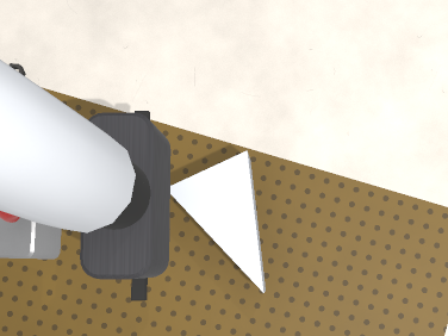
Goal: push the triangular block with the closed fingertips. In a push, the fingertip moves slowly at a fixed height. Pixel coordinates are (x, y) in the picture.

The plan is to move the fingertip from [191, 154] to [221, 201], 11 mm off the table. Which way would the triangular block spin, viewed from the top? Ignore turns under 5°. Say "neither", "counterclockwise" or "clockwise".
neither
